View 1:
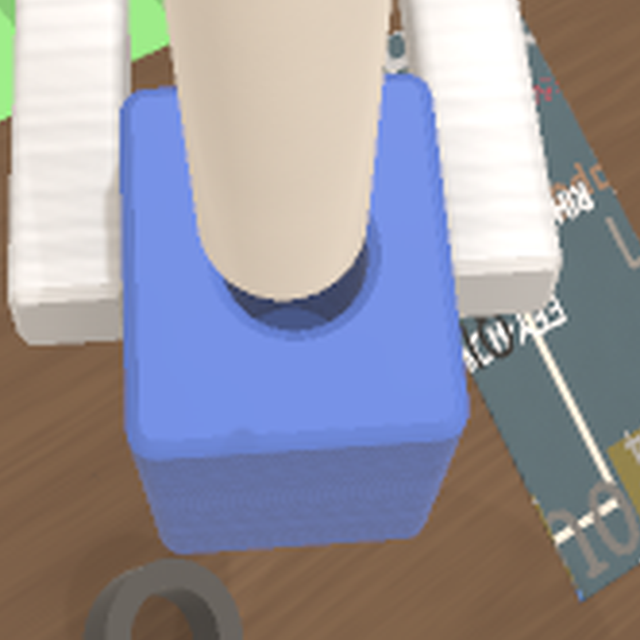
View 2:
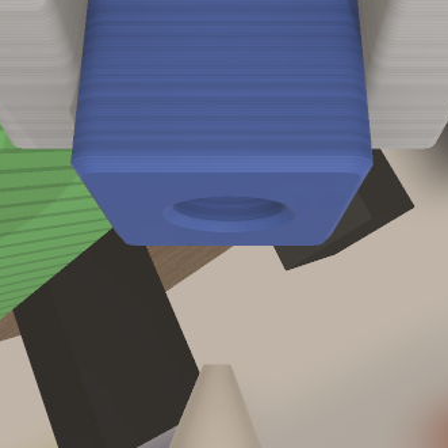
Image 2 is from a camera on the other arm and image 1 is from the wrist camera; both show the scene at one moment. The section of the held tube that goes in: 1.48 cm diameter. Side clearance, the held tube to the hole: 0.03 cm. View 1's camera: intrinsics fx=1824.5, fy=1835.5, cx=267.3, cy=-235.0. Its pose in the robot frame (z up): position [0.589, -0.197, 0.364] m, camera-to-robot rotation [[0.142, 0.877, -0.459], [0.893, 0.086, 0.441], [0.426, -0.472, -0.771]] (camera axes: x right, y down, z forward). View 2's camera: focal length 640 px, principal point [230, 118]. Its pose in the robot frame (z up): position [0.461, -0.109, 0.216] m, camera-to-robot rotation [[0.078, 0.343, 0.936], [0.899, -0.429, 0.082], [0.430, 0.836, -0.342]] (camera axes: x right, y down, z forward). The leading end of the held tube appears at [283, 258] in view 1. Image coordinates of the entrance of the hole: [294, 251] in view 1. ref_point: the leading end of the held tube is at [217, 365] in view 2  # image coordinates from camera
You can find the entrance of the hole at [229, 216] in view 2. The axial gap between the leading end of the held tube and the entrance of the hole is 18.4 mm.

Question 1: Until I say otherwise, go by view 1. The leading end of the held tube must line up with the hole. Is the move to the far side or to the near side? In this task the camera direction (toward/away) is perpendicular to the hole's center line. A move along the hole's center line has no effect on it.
Far side

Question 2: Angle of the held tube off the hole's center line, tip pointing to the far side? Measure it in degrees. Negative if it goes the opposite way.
0

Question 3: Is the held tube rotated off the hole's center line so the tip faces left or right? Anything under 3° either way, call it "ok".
ok

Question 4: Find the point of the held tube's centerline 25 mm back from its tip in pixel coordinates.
[281, 168]

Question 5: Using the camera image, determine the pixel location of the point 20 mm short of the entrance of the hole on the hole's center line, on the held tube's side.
[295, 188]

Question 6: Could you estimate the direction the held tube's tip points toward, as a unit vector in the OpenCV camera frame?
[0.01, 0.52, 0.85]

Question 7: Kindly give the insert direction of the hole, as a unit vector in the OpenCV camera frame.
[0.00, 0.52, 0.85]

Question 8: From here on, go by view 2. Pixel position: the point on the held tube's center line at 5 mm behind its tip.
[216, 406]

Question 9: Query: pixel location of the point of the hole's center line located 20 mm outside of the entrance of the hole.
[229, 376]

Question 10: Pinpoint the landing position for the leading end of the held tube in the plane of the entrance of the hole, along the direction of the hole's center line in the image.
[218, 227]

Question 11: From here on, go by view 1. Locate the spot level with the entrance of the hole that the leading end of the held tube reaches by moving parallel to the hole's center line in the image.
[282, 312]

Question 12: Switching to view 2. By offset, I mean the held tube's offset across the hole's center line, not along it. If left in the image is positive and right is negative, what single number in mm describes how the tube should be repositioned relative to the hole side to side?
-1.5 mm
